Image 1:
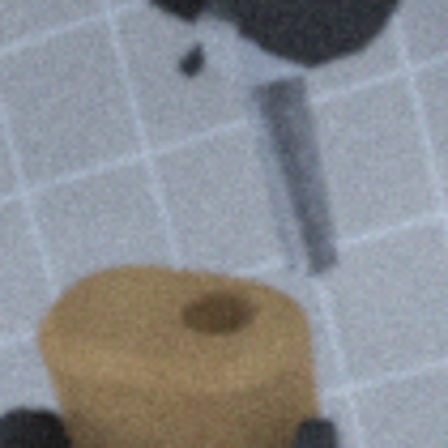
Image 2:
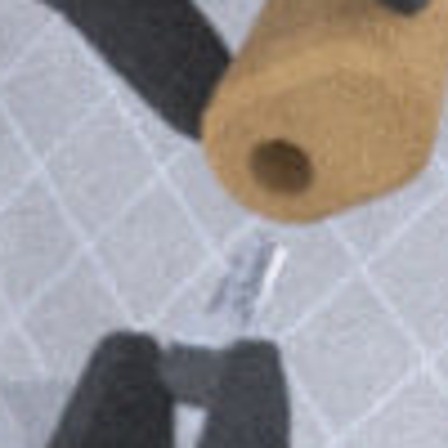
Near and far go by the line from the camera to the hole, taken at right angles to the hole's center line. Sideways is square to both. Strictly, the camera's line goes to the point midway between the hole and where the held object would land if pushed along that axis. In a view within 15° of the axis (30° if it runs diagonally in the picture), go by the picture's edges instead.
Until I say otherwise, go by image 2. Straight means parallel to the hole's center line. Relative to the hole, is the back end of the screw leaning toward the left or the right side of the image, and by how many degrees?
Toward the left side, 2.9 degrees
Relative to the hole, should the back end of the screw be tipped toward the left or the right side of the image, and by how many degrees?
Toward the right side, 2.9 degrees
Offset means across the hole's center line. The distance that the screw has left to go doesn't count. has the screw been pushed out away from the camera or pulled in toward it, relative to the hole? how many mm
pushed out away from the camera, 9 mm
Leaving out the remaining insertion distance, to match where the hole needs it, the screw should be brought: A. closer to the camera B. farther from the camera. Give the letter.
A
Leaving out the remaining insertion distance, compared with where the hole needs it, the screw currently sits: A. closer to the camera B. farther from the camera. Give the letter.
B
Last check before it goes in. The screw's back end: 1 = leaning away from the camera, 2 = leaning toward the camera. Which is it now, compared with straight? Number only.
2
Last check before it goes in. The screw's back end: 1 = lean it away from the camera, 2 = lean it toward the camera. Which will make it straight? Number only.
1
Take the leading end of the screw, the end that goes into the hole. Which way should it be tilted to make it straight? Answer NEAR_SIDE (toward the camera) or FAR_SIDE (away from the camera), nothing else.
NEAR_SIDE
